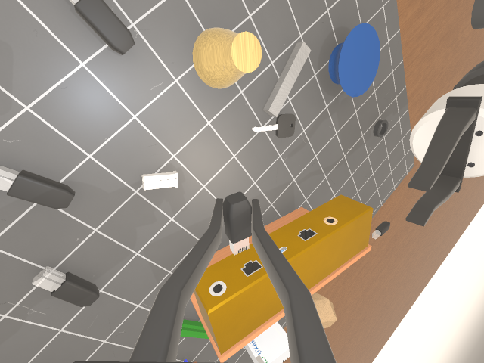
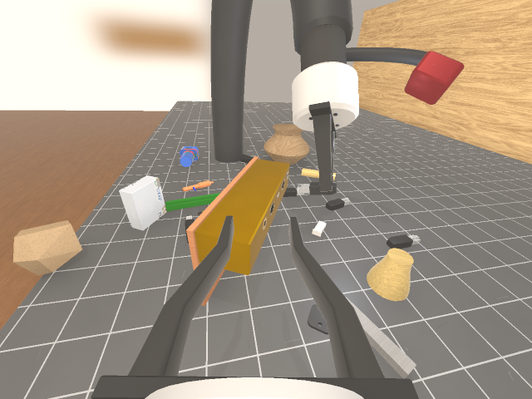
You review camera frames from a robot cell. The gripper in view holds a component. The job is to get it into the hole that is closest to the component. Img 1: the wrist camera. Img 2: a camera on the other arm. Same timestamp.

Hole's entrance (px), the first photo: [251, 268]
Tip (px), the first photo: [239, 248]
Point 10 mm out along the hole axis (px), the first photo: [250, 257]
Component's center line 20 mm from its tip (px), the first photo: [238, 228]
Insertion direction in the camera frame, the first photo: [0.14, 0.89, 0.44]
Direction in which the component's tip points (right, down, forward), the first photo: [0.04, 0.81, 0.59]
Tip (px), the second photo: [298, 188]
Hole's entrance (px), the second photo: [283, 184]
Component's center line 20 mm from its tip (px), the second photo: [314, 188]
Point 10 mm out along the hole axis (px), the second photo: [291, 185]
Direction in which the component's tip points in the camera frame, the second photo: [-0.95, -0.01, 0.31]
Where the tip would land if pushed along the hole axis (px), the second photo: [283, 186]
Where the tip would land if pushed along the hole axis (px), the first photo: [243, 267]
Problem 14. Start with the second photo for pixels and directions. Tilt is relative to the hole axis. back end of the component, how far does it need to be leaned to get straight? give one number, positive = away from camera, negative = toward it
+5°
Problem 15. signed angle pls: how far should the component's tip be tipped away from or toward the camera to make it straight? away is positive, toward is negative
-5°
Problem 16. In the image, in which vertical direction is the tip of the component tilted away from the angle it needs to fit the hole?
Down
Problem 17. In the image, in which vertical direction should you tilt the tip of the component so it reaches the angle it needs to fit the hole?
Up
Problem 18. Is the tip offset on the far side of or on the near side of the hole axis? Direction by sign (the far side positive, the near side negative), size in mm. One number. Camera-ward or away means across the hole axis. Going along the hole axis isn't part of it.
6
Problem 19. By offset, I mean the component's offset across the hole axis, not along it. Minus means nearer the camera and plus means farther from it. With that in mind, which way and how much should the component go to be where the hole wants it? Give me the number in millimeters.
-6 mm
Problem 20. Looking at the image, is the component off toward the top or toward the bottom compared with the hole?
It's off toward the bottom of the image.
